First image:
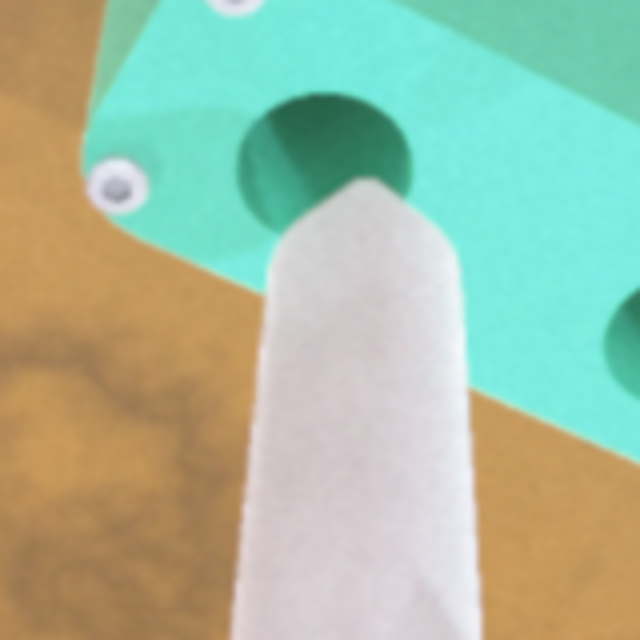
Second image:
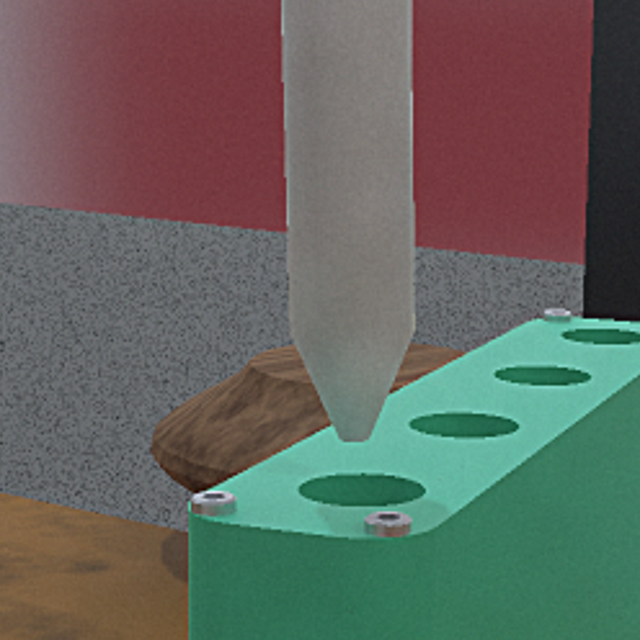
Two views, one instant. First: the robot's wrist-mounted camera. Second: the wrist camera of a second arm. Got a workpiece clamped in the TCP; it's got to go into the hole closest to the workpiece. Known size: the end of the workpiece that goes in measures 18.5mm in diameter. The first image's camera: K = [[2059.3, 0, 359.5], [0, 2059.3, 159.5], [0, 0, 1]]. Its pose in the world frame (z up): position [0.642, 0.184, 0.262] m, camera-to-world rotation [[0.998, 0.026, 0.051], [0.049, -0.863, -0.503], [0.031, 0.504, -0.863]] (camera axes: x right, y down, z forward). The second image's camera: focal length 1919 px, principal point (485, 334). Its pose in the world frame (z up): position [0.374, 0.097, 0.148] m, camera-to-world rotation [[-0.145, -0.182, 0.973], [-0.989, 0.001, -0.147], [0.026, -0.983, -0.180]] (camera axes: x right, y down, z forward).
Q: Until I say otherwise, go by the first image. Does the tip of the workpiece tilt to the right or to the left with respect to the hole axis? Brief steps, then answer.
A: Tip at (366, 198)
50 mm back along its center line: (359, 497)
If it were straight, that would be at (386, 515)
The difference has a component of 26.3 px to the left
At about 12.2 px/mm, that's 26.3 / 12.2 = 2.2 mm
Its back end leans asin(2.2 / 50) = 3° that way, so its tip points to the right
So: right

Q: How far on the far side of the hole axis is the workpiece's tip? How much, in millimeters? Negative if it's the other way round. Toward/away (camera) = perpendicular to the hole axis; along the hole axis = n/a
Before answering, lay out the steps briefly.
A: The first image: tip at (366, 198), hole at (324, 170)
The second image: tip at (354, 438), hole at (361, 489)
Let g be the gap along the axis, d the offset away from the first image's camera, and s the offset to the right in the first image
s ≈ 4.2 mm
In the first image it looks 3.0 mm out along the axis: 0.51 g + 0.86 d - 0.02 s = 3.0
In the second image it looks 7.7 mm out along the axis: 0.97 g + 0.04 d + 0.26 s = 7.7
Solving: g = 6.8 mm, d = -0.5 mm
So: -0.5

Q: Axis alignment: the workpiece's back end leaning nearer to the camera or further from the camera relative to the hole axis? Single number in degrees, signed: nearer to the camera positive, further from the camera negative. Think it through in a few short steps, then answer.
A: Tip at (366, 198)
50 mm back along its center line: (359, 497)
If it were straight, that would be at (386, 515)
The difference has a component of 18.7 px nearer to the camera
At about 9.49 px/mm, that's 18.7 / 9.49 = 2.0 mm
Its back end leans asin(2.0 / 50) = 2° that way, so its tip points further from the camera
So: 2

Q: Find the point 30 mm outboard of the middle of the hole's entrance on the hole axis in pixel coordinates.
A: (330, 333)

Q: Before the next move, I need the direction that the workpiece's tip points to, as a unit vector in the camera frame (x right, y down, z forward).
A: [0.01, -0.47, 0.88]

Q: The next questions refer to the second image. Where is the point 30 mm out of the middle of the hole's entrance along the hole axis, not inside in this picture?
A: (364, 291)

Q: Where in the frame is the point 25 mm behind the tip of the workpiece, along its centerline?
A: (351, 275)

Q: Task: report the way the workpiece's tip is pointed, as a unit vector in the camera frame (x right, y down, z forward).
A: [0.00, 0.97, 0.23]

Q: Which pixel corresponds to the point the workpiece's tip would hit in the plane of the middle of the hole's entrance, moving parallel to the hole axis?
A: (354, 482)

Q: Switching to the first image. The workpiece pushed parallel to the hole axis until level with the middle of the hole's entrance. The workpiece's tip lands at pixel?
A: (363, 164)

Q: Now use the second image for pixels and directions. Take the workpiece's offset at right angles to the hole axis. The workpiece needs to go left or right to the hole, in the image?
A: Right

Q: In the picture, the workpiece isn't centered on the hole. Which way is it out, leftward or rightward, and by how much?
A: Leftward, 1.2 mm

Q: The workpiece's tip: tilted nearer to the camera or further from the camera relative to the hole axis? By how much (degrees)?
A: 3° further

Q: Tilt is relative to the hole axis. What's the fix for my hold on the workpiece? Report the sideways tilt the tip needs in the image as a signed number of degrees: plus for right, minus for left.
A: -2°
